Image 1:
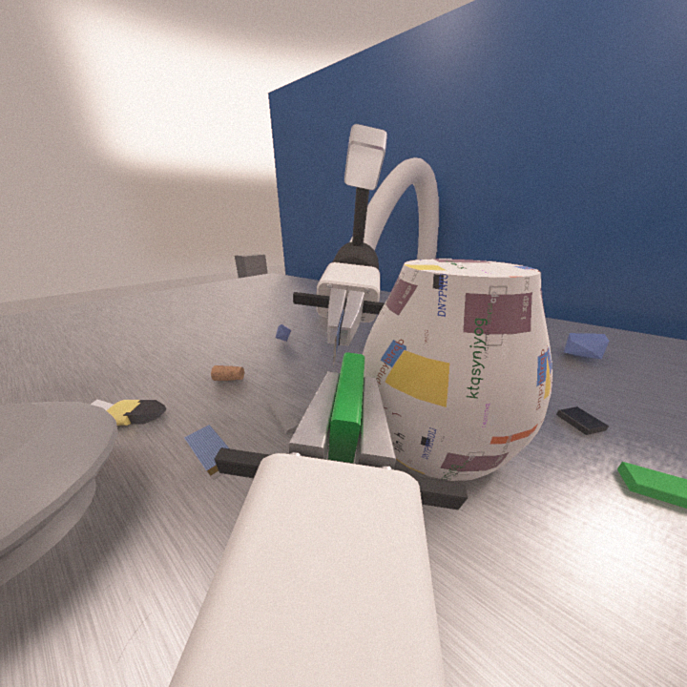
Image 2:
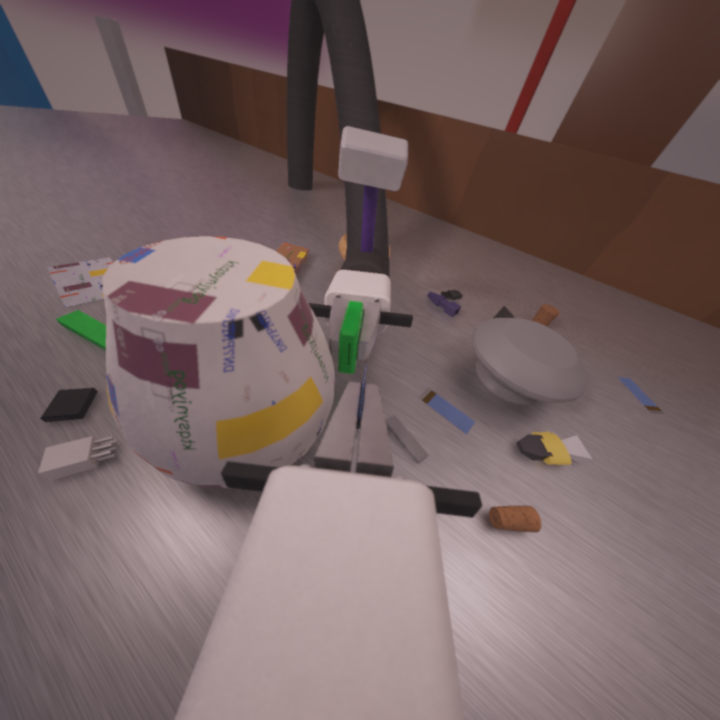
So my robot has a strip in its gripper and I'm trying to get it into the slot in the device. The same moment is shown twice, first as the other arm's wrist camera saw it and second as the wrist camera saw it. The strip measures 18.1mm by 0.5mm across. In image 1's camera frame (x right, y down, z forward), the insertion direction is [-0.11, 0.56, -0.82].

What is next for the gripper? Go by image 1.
Shift the strip 12.6 mm right and 2.0 mm away from the camera. Then slide it straight in.

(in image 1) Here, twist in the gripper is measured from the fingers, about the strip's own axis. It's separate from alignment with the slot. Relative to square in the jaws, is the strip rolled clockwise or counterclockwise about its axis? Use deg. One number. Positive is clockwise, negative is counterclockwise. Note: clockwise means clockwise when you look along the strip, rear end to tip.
1
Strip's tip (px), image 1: (333, 356)
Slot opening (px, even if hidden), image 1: (350, 373)
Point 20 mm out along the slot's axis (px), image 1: (352, 354)
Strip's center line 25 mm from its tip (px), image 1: (338, 335)
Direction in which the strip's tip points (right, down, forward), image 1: [-0.11, 0.56, -0.82]
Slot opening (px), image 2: (348, 354)
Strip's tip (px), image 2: (365, 363)
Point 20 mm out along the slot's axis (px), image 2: (344, 372)
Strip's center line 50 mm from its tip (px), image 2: (358, 424)
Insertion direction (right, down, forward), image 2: [0.08, -0.60, 0.80]
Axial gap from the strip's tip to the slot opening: 12.0 mm
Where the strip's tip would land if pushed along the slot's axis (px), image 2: (366, 353)
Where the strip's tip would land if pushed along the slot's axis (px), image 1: (330, 367)
